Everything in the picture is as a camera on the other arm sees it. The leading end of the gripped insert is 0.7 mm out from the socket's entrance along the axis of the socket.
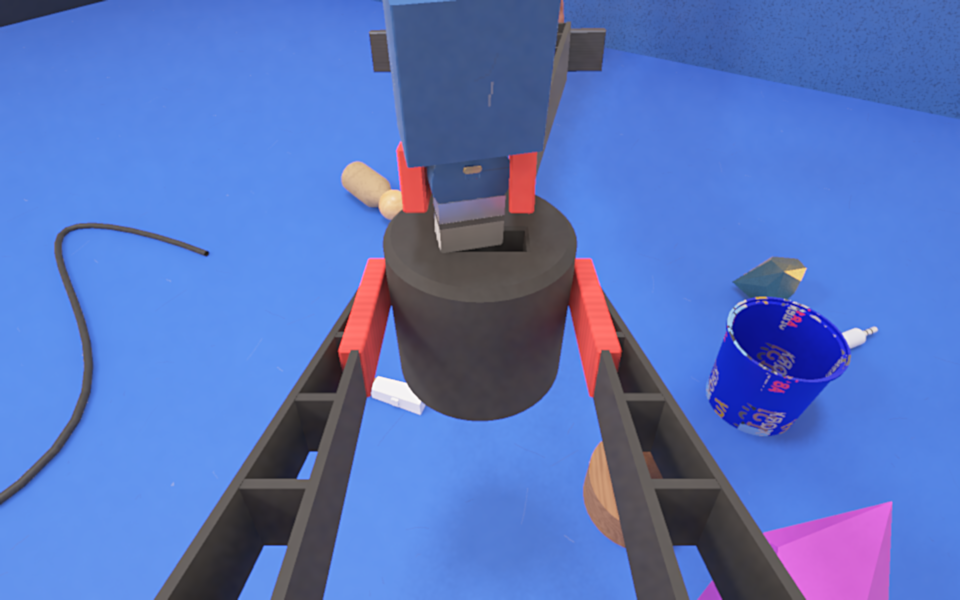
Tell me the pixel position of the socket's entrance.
x=491, y=238
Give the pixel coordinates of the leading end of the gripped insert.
x=468, y=239
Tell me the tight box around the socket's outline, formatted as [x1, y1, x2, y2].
[455, 227, 527, 250]
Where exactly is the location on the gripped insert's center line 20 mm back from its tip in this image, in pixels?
x=468, y=166
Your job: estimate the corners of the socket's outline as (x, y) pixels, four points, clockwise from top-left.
x=456, y=227, x=524, y=227, x=527, y=250, x=455, y=250
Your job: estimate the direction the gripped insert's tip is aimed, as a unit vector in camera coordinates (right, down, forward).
[-0.01, 0.64, 0.77]
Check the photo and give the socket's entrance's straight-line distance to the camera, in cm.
12.5 cm
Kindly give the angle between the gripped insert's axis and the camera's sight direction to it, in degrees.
47°
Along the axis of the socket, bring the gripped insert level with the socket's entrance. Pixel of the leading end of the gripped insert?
x=468, y=241
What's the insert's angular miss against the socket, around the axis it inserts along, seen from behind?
13 degrees counterclockwise
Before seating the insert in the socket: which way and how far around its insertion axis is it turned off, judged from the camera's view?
counterclockwise 13°
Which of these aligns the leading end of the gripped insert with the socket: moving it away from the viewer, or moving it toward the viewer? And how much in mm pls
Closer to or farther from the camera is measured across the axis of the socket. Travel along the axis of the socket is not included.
Away, 1 mm
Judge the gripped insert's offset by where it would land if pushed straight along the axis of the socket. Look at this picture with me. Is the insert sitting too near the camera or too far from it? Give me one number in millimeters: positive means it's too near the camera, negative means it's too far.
+1 mm
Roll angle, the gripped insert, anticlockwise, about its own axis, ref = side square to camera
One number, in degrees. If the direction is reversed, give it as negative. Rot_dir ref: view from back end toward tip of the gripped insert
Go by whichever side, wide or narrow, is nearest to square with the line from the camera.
+12
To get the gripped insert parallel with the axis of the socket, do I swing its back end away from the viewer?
Yes
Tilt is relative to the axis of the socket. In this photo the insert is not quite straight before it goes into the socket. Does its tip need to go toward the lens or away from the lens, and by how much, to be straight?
Toward the lens, 7°
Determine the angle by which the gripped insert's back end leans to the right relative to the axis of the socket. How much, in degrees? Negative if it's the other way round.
+1
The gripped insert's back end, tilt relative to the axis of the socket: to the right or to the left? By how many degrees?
Right, 1°
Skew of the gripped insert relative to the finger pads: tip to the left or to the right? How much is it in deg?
Left, 2°
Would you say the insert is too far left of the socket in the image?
Yes
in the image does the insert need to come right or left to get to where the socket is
right
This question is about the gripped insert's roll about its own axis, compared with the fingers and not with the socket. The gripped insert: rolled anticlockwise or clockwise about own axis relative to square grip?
Anticlockwise
